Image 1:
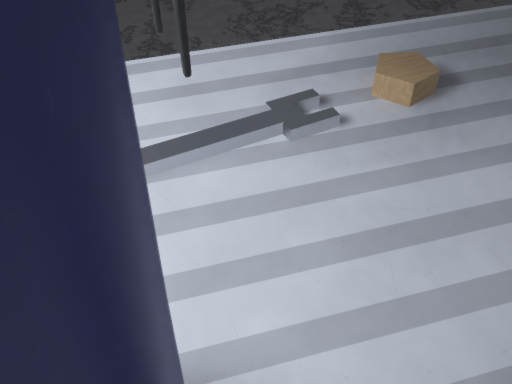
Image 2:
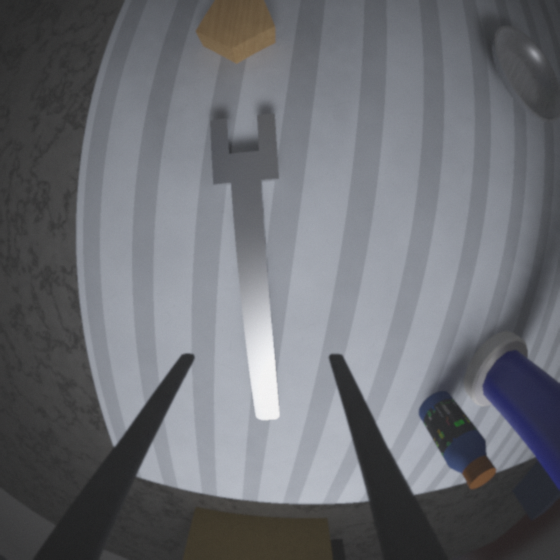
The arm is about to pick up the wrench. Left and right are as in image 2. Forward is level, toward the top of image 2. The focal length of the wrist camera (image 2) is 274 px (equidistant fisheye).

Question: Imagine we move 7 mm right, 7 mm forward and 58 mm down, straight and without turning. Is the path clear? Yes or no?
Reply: Yes

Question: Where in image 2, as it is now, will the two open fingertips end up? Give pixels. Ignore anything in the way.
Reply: (229, 301) and (325, 300)

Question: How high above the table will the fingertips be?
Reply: 41 mm
